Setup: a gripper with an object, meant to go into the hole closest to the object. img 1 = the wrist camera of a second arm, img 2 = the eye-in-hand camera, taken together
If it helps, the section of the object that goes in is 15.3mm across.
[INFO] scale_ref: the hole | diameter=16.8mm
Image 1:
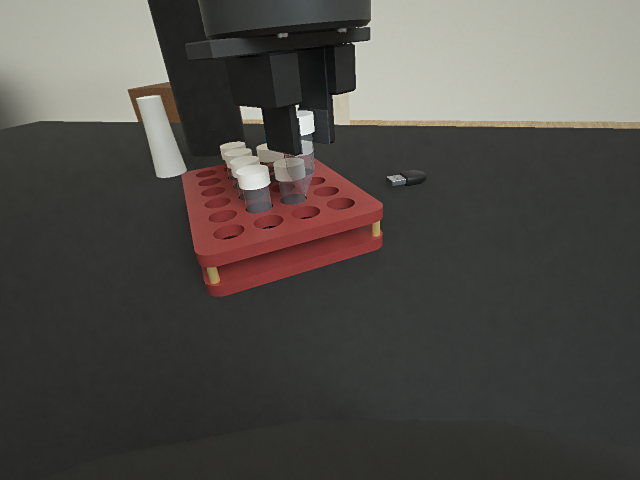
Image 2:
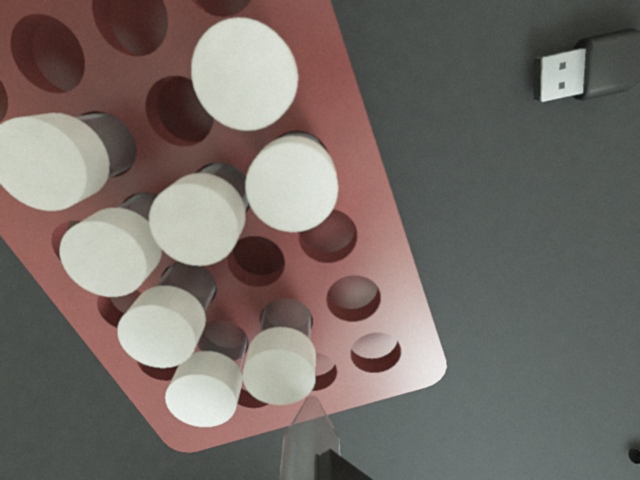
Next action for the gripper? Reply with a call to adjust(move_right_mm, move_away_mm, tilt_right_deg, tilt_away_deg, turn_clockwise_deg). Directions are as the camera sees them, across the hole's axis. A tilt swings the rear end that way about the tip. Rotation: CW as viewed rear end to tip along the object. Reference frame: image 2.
adjust(-0.1, 0.2, 0, 0, 0)
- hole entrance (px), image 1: (305, 212)
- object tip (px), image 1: (303, 193)
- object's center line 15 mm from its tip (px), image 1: (300, 167)
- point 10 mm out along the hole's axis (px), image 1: (303, 196)
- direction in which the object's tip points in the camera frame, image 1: [0.09, 0.86, 0.50]
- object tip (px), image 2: (312, 400)
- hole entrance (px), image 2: (312, 372)
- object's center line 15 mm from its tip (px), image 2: (311, 445)
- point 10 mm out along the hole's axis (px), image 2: (312, 396)
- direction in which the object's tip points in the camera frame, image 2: [0.00, -0.39, 0.92]
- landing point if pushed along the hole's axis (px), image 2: (312, 371)
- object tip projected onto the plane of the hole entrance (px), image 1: (305, 212)
